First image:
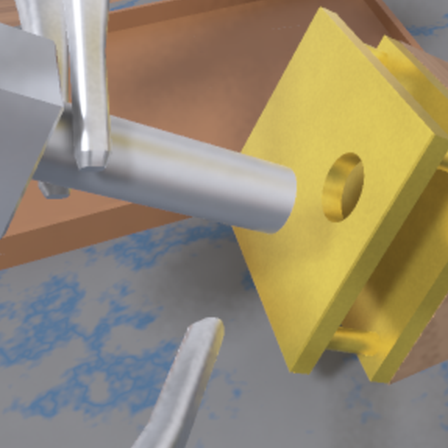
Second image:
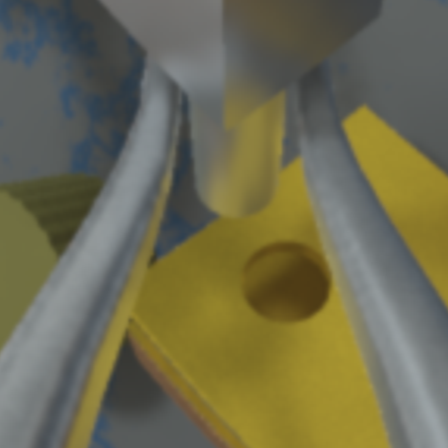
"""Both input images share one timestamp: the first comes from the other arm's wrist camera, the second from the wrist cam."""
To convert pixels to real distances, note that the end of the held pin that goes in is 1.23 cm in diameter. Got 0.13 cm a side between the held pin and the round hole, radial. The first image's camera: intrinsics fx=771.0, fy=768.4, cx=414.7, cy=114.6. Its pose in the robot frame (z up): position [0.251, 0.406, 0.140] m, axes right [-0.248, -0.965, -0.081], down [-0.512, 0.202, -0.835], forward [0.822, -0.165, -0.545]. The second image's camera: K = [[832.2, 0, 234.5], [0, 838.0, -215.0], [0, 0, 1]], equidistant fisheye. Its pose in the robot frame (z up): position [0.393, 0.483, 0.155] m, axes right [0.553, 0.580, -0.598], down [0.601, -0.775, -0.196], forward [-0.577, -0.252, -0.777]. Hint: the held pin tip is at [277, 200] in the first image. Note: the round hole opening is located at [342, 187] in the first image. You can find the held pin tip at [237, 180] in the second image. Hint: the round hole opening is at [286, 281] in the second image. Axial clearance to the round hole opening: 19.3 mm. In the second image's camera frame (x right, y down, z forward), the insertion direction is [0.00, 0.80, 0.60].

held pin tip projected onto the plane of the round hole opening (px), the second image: [236, 229]
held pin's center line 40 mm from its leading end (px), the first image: [43, 138]
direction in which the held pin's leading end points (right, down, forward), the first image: [0.76, 0.29, 0.58]
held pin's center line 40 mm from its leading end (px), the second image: [237, 20]
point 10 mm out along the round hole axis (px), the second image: [290, 260]

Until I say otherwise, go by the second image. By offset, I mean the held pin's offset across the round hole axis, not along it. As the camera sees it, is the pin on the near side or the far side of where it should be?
the far side
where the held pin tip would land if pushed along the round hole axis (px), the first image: [364, 222]

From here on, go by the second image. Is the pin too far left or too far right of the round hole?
left

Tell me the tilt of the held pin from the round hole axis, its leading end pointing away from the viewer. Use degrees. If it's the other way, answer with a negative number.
0.0
